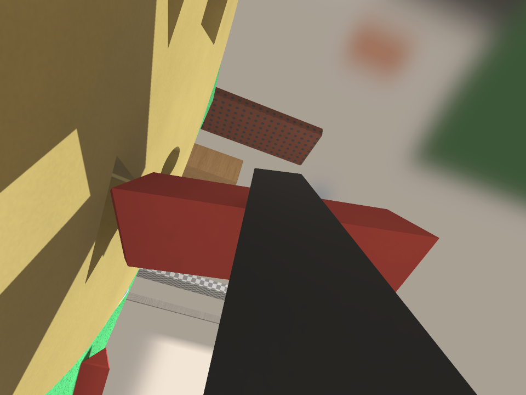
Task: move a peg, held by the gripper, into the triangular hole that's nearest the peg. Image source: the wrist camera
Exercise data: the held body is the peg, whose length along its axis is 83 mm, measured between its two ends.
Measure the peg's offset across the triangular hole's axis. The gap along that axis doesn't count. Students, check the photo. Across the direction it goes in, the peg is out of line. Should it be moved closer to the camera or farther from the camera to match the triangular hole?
Closer

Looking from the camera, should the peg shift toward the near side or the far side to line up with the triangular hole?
Near side

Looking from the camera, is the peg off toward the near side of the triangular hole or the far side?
Far side

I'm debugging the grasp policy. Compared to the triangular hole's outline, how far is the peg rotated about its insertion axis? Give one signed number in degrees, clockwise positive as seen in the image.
-24°

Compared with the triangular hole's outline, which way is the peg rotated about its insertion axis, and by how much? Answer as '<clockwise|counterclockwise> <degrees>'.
counterclockwise 24

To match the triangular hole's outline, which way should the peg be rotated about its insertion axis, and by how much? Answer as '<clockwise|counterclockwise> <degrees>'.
clockwise 24

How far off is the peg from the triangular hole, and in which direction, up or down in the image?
1 mm up

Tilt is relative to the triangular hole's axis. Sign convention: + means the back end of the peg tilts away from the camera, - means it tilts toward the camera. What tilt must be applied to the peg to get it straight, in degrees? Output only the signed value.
+6

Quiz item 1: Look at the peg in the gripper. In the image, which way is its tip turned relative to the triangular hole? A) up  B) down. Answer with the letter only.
B

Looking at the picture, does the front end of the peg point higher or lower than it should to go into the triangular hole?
lower

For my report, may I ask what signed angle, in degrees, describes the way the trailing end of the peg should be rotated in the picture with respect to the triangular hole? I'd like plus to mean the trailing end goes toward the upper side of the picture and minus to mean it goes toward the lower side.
-9°
